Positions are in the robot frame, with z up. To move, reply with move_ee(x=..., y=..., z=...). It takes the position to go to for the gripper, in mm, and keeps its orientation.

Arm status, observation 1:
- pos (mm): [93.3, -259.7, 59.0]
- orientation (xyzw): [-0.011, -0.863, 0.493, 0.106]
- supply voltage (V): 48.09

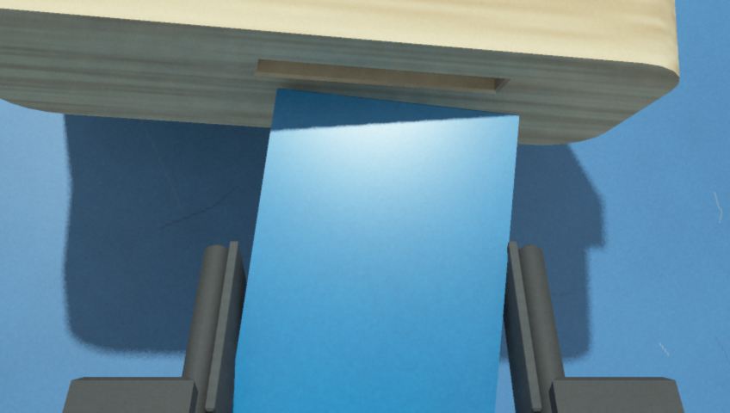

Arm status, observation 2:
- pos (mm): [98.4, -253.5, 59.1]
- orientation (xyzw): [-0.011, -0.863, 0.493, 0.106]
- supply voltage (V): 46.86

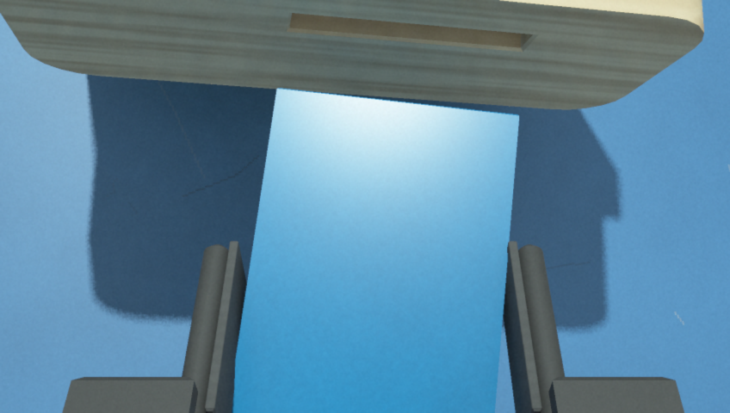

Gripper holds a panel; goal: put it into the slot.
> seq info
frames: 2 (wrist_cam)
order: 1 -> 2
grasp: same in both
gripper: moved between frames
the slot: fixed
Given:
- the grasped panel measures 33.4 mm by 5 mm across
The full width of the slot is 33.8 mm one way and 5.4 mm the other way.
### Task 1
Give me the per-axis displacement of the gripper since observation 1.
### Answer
[5.1, 6.2, 0.1]
